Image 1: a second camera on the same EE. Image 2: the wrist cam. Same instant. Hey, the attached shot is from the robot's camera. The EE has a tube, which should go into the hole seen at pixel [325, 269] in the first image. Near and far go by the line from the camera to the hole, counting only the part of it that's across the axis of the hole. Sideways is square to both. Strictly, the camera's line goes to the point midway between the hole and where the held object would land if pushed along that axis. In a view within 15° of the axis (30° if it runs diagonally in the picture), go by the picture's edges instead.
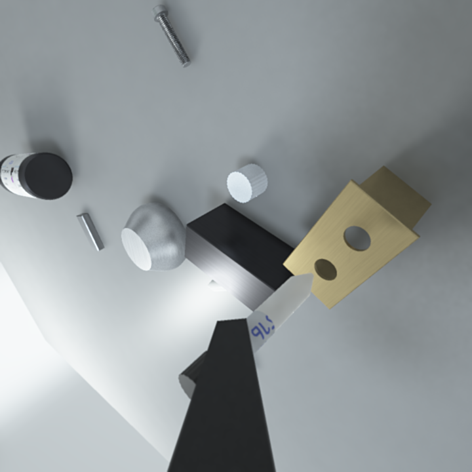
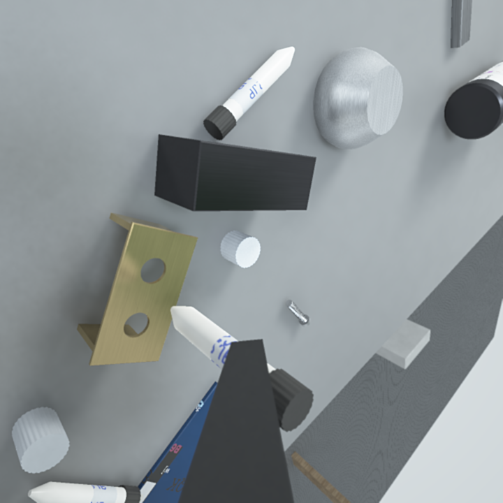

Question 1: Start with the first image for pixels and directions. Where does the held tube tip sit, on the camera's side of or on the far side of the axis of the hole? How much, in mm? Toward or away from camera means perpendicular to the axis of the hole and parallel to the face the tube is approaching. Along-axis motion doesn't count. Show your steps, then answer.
The first image: tip at (311, 275), hole at (325, 269)
The second image: tip at (173, 309), hole at (153, 271)
Let g be the gap along the axis, d the offset away from the first image's camera, and s the offset to the right in the first image
s ≈ -2.7 mm
In the first image it looks 5.9 mm out along the axis: 0.7 g + 0.72 d + 0.01 s = 5.9
In the second image it looks 16.0 mm out along the axis: 0.56 g - 0.34 d - 0.75 s = 16.0
Solving: g = 18.8 mm, d = -10.1 mm
=> 10.1 mm to the camera's side
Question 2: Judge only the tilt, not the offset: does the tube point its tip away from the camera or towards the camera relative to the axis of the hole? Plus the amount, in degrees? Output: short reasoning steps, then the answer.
Tip at (311, 275)
50 mm back along its center line: (236, 349)
If it were straight, that would be at (236, 349)
The difference has a component of 0.0 px away from the camera
At about 1.34 px/mm, that's 0.0 / 1.34 = 0.0 mm
Its rear end leans asin(0.0 / 50) = 0° that way
=> 0°
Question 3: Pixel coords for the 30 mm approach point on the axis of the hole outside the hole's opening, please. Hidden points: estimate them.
(291, 304)
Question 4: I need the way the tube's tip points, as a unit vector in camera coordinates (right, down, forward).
[0.65, -0.44, 0.62]
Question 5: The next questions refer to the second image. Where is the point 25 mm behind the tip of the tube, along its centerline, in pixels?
(207, 336)
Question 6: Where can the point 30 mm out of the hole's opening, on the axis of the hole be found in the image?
(189, 296)
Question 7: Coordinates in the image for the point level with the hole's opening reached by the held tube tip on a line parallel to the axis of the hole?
(152, 292)
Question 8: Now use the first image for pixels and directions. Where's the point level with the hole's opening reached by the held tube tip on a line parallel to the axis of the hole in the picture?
(331, 254)
